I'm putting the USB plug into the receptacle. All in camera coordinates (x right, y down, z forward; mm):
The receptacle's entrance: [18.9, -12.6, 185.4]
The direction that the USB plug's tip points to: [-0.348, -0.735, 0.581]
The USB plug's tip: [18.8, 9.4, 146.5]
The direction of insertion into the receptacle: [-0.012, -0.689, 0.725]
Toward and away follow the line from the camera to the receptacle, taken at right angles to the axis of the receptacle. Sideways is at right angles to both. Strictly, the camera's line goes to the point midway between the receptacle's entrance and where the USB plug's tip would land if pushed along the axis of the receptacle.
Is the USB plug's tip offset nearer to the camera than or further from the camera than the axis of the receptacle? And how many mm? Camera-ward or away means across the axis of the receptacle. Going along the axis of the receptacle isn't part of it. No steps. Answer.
10.8 mm nearer
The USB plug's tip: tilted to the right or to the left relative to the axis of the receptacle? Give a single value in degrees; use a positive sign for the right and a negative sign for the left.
-18
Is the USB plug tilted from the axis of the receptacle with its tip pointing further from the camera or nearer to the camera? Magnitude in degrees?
12 degrees nearer
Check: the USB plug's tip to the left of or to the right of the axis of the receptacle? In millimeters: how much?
1.3 mm right
